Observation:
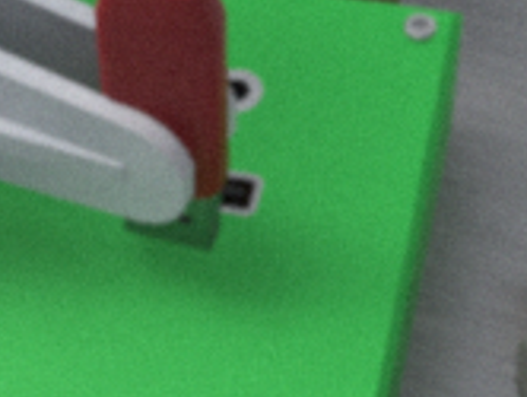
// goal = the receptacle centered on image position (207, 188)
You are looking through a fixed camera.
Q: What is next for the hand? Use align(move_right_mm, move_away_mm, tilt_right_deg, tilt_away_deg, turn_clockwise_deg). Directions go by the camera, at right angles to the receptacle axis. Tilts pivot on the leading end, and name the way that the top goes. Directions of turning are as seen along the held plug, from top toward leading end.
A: align(5.0, 9.0, -1, -3, -5)
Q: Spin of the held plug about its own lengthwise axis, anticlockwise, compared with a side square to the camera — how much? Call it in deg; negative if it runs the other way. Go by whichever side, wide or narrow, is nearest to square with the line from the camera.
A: -21
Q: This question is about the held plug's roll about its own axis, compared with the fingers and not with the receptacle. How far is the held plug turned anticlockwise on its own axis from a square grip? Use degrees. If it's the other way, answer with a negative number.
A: 9
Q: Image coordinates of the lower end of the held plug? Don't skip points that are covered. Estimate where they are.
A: [172, 229]
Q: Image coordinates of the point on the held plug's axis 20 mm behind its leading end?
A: [166, 127]
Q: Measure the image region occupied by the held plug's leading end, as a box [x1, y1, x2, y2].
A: [124, 206, 221, 253]
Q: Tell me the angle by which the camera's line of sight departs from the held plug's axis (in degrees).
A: 39
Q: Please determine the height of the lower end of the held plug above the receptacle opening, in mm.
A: 3.7
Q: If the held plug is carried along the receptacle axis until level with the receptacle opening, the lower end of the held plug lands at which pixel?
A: [174, 245]
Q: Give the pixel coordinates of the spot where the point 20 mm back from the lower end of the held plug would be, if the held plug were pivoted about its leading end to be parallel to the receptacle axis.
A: [163, 135]
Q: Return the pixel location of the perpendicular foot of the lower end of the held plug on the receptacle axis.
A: [206, 171]
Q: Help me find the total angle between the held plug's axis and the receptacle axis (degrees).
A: 4
